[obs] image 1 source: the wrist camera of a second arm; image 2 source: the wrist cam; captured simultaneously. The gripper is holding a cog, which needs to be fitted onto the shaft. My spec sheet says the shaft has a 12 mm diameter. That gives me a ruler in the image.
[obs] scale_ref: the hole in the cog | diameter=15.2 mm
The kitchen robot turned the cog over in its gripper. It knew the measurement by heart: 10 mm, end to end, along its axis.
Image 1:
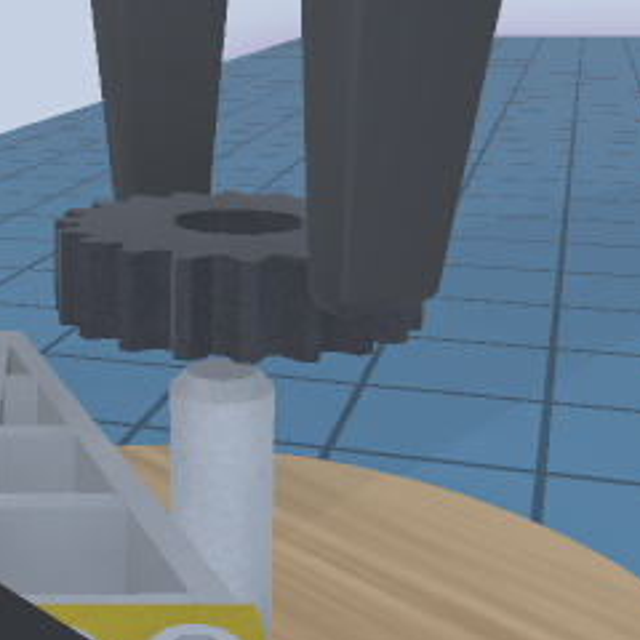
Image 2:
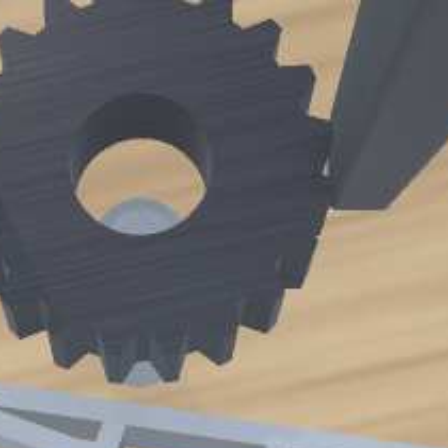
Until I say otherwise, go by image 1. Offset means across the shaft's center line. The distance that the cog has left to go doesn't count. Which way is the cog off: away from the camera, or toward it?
away
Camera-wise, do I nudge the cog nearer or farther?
nearer
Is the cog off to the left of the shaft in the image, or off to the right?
It's off to the right.
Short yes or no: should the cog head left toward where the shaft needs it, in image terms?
Yes
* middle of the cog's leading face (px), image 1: (236, 310)
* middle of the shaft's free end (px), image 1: (221, 369)
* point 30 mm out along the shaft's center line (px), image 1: (222, 107)
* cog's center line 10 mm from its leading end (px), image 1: (238, 224)
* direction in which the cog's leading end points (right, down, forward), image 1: [0.01, 0.97, 0.24]
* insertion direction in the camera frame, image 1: [0.03, 0.97, 0.26]
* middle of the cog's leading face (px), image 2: (140, 204)
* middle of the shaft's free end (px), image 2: (140, 242)
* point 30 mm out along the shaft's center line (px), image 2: (141, 130)
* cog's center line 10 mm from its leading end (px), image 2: (140, 165)
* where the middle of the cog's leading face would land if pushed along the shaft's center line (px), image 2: (140, 226)
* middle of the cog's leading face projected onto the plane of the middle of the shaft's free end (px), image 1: (236, 366)
